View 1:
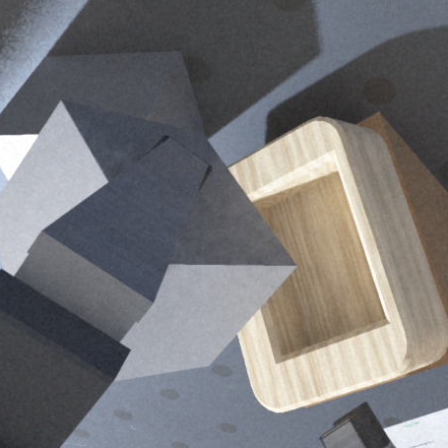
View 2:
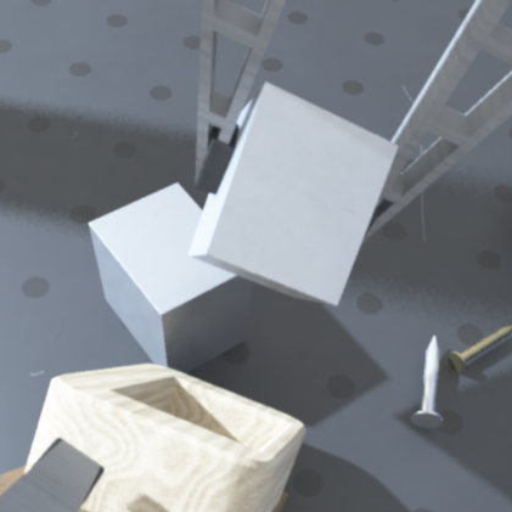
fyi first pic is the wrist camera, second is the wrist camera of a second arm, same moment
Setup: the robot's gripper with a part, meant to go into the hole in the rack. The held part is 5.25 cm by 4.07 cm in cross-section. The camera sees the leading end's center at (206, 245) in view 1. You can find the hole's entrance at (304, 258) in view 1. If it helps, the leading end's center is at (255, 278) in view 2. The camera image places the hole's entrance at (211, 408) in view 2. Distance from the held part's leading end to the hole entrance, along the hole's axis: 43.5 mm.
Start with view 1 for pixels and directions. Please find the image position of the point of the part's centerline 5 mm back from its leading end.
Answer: (193, 245)
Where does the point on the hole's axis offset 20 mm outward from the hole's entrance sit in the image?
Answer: (267, 260)
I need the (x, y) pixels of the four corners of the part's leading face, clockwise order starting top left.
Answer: (203, 133), (297, 266), (209, 365), (130, 229)
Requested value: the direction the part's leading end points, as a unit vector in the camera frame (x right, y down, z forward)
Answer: [0.55, 0.12, 0.83]
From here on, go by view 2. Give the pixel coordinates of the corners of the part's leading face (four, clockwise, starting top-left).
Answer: (187, 255), (205, 254), (336, 306), (293, 297)
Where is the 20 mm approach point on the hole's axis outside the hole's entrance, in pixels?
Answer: (232, 350)
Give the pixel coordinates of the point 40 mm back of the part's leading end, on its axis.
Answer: (300, 154)
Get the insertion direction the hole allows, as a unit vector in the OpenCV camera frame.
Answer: [-0.34, 0.92, 0.21]
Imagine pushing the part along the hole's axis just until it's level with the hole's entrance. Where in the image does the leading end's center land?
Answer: (211, 404)
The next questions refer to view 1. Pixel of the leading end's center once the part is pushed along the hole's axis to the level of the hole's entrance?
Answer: (295, 244)
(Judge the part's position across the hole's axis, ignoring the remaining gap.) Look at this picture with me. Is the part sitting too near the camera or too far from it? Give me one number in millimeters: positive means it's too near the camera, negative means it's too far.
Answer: -3.4 mm
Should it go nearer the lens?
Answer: Yes
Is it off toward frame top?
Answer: Yes
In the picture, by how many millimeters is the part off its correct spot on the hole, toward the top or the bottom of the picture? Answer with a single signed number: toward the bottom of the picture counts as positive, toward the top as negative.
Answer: -4.8 mm
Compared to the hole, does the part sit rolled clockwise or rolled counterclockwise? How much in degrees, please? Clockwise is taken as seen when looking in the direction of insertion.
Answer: counterclockwise, 23°
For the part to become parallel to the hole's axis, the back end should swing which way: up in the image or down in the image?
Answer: down
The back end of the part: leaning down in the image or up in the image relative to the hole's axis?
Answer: up
